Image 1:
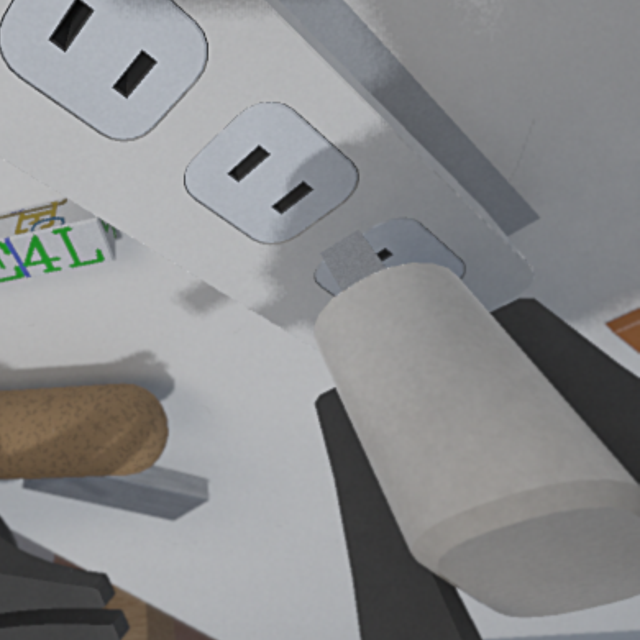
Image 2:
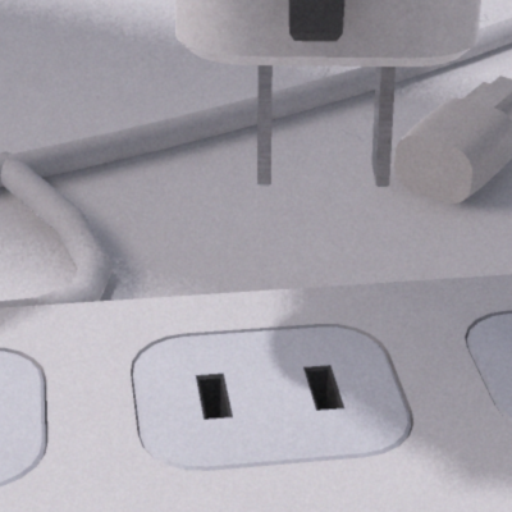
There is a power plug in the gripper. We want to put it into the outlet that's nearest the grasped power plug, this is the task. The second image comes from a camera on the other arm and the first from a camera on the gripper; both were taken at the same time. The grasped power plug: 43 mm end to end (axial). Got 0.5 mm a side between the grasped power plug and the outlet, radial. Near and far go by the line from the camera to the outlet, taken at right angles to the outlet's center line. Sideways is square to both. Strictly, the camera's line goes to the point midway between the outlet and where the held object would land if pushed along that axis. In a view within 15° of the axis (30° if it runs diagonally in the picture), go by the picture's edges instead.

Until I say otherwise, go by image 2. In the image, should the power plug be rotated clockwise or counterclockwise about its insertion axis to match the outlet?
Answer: counterclockwise

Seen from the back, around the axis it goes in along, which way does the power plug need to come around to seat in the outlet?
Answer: Counterclockwise

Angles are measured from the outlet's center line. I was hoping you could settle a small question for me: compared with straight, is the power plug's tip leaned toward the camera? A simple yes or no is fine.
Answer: Yes

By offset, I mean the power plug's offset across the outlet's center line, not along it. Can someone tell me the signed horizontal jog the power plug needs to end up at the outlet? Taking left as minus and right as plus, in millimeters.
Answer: -4.8 mm

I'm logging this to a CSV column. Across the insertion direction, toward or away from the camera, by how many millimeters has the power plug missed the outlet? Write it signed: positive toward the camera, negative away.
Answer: -7.3

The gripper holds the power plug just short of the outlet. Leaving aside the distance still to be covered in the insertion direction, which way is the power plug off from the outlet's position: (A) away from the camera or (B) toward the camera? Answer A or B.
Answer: A

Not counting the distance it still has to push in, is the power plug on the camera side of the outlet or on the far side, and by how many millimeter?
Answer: On the far side, 7.3 mm.
